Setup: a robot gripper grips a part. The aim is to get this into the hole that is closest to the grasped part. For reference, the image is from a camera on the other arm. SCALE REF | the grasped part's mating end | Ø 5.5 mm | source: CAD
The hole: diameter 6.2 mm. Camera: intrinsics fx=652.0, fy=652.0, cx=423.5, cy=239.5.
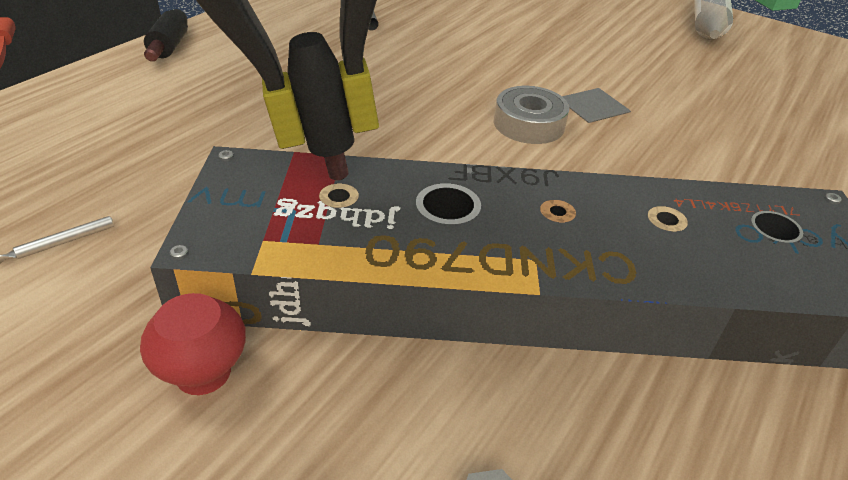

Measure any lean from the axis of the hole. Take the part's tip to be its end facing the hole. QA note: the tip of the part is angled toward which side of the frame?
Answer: Right
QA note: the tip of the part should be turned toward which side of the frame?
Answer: Left
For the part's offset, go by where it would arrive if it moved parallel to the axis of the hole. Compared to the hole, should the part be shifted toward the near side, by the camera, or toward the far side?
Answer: Toward the far side, 2.7 mm.
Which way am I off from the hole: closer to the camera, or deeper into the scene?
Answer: Closer to the camera.
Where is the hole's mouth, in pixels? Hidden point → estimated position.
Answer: (338,195)
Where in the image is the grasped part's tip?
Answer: (339,176)
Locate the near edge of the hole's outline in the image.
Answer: (339,202)
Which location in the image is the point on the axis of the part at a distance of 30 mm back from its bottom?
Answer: (315,78)
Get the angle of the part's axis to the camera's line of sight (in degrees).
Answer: 54.4 degrees
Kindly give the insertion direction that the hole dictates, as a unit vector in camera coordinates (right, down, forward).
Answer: [-0.05, 0.75, 0.66]
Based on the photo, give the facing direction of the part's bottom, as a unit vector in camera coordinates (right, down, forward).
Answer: [0.11, 0.73, 0.67]
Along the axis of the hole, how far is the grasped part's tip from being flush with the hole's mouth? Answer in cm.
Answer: 0.87 cm
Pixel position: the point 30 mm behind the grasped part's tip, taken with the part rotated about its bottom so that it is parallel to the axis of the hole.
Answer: (335,76)
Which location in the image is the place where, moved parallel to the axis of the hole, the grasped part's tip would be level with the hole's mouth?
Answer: (340,201)
